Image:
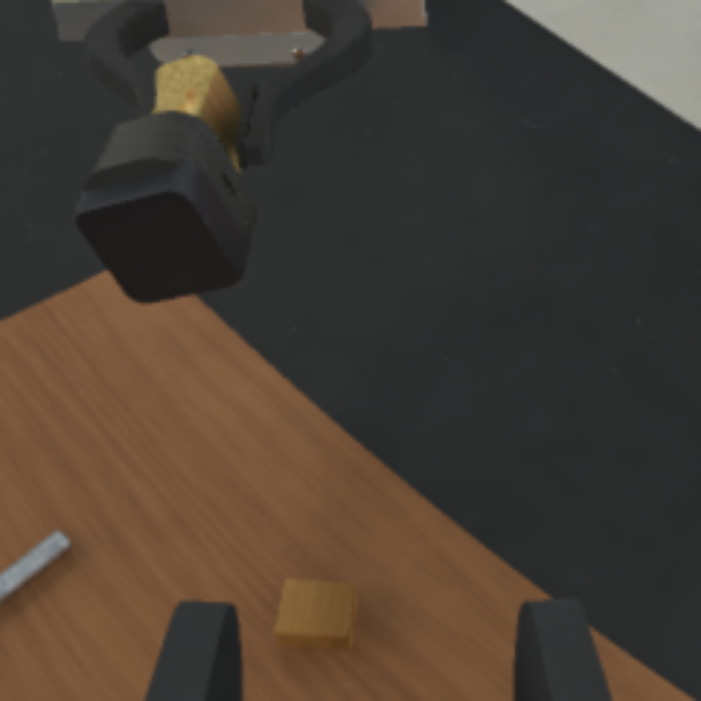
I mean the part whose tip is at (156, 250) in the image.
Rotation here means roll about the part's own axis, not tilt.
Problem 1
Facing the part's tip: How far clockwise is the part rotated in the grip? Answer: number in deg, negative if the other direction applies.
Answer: -19.2
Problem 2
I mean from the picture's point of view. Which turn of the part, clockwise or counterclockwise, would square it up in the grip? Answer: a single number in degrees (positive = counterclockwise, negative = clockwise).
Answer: -19.2
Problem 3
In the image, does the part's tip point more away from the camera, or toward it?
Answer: Toward
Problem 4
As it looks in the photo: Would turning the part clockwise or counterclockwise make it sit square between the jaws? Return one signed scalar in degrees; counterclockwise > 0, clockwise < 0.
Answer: -19.2
